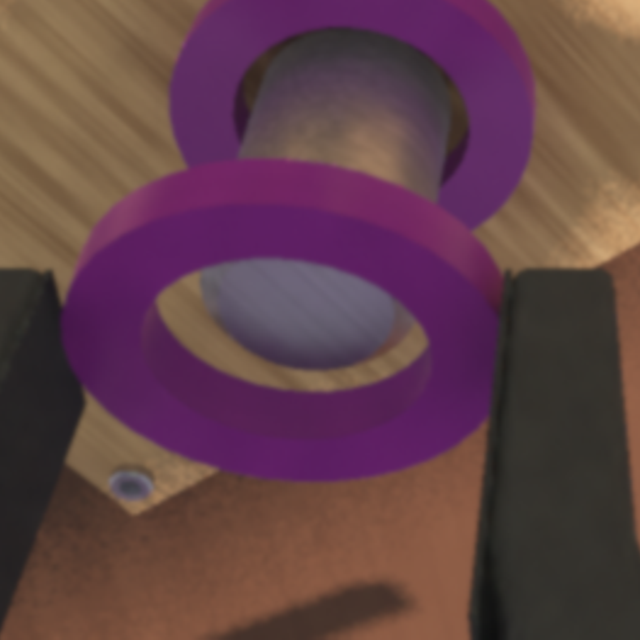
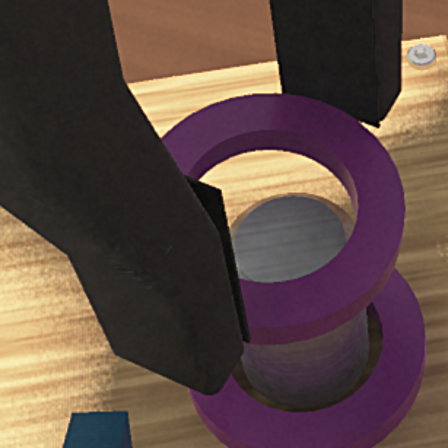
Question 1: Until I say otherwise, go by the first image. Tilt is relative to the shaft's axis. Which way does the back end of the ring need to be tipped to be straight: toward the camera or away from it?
The back end needs to be tipped toward the camera.
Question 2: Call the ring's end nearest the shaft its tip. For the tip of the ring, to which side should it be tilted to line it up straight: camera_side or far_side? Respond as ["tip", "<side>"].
["tip", "far_side"]
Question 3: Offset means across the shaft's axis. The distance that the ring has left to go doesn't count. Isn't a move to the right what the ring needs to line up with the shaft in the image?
Yes
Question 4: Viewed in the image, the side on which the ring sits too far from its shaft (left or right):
Left
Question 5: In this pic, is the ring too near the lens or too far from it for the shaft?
Too near
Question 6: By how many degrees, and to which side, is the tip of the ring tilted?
2° to the left
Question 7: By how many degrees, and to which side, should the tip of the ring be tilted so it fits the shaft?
2° to the right
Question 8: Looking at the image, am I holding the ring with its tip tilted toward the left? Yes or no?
Yes
